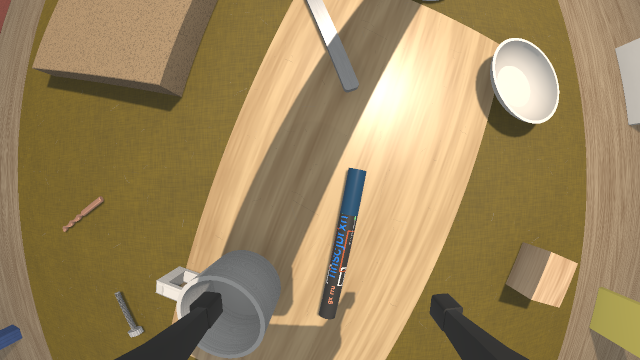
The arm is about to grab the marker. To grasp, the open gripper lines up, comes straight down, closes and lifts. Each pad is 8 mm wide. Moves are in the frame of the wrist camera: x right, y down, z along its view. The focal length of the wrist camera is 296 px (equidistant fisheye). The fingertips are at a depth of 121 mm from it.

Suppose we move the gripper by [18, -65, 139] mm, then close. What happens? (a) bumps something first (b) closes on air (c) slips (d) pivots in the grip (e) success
e

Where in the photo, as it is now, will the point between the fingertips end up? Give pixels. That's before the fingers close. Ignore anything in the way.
[343, 170]

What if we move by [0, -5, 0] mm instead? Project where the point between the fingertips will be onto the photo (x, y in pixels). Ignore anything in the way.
[326, 298]

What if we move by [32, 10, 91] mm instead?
[366, 269]
